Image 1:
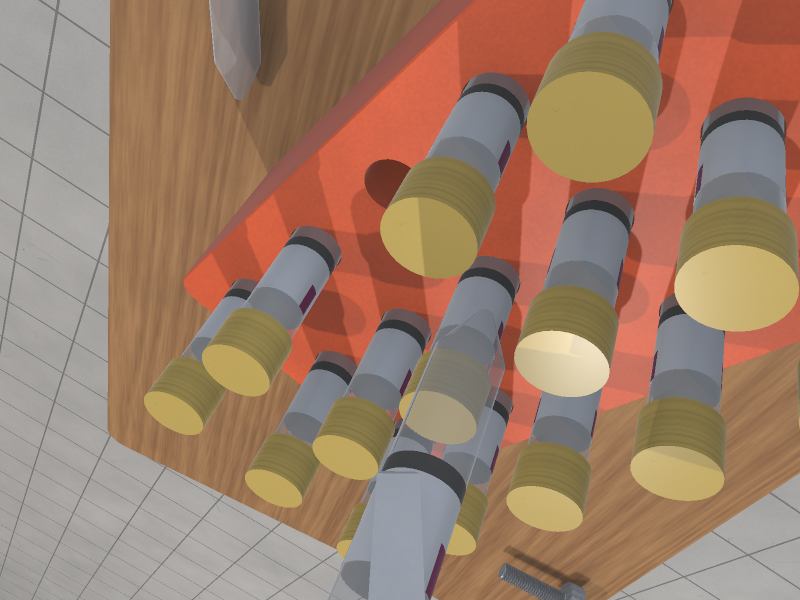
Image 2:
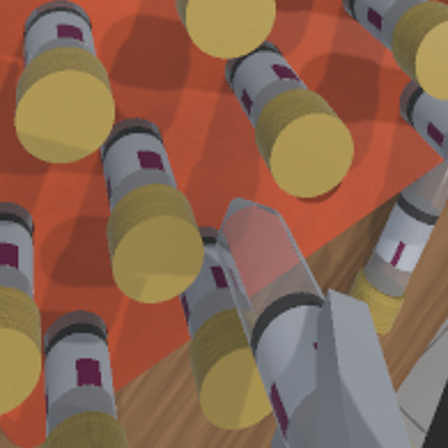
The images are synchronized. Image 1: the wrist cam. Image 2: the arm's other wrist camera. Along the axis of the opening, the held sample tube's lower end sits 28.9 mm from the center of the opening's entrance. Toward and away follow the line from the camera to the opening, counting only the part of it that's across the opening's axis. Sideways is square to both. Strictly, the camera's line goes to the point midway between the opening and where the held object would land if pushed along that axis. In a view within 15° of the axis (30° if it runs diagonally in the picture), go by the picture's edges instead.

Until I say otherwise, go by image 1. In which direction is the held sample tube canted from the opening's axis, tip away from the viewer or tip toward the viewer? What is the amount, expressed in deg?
0 degrees
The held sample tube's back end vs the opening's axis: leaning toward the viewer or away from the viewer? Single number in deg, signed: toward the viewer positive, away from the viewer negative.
0
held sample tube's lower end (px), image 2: [237, 205]
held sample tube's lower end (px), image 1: [485, 315]
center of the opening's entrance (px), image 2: [316, 175]
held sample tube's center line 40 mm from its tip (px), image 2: [299, 347]
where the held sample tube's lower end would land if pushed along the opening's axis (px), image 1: [519, 223]
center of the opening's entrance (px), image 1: [393, 186]
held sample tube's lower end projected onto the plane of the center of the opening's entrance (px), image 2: [207, 138]
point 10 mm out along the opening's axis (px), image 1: [377, 213]
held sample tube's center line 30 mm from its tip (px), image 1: [438, 441]
